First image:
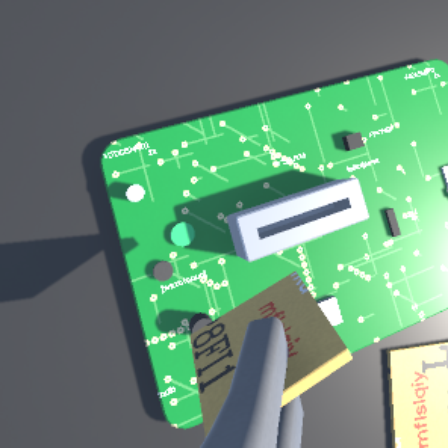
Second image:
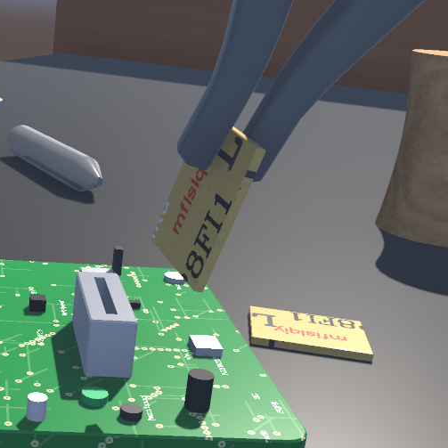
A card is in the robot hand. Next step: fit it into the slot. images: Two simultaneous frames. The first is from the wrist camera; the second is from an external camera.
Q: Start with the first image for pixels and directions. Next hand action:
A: Swing the card's back end 15° up in the image, pivoting on its leading end. Twist it 13° clockwise, as seen from its back end. Shift the card 17.3 mm right and 17.0 mm up in the image. Then guide it straight in.
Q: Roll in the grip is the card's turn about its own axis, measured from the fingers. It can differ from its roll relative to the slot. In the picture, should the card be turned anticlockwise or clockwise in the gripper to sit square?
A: clockwise
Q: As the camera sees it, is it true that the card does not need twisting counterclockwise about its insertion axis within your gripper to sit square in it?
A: Yes
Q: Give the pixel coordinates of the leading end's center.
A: [246, 305]
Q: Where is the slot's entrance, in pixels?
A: [305, 217]
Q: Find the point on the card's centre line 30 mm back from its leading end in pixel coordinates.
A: [279, 392]
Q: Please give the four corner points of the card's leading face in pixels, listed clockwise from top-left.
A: [189, 334], [295, 270], [299, 278], [194, 343]
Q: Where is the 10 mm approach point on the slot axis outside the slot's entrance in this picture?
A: [318, 218]
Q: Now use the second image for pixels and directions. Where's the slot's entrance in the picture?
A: [105, 294]
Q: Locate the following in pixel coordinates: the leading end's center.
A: [175, 265]
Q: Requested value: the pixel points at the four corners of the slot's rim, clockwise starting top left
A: [93, 277], [104, 277], [117, 314], [106, 313]
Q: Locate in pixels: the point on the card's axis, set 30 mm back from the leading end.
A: [230, 137]
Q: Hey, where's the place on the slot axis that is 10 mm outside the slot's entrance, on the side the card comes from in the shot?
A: [109, 255]
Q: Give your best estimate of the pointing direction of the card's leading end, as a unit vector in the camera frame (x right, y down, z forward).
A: [-0.33, 0.89, 0.33]
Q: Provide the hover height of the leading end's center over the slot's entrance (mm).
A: 15.8 mm
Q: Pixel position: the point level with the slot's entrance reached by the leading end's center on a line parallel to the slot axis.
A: [166, 332]
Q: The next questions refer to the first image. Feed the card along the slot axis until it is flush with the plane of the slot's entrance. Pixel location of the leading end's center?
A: [233, 294]
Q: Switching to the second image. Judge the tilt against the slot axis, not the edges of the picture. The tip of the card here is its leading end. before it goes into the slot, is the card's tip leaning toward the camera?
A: no
